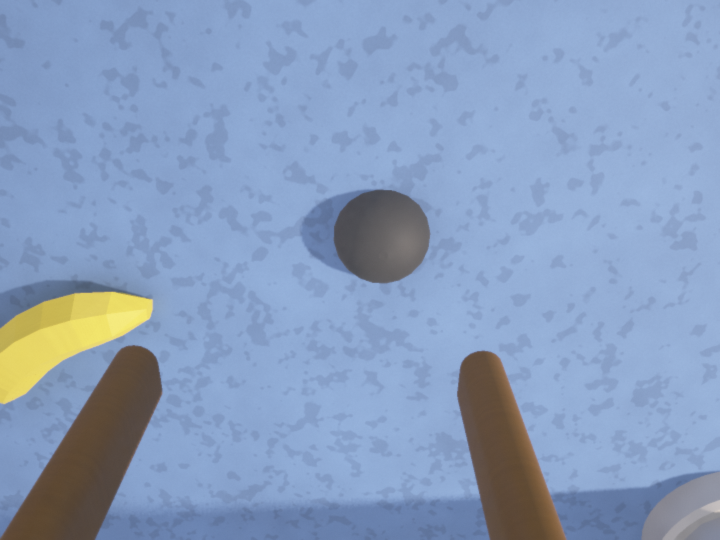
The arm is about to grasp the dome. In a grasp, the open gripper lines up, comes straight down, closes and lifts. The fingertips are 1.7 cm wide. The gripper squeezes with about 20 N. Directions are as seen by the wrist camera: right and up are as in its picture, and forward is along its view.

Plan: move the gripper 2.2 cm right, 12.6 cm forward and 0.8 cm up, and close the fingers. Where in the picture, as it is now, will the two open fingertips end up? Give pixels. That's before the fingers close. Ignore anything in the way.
(302, 307) and (460, 310)

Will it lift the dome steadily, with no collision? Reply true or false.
false

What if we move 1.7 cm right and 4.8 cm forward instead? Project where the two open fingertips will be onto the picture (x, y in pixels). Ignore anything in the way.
(265, 347) and (486, 351)

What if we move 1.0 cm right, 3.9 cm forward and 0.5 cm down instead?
(237, 367) and (470, 371)

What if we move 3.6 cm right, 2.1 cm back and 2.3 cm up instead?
(302, 280) and (648, 286)

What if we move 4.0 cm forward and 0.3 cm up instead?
(204, 340) and (436, 344)
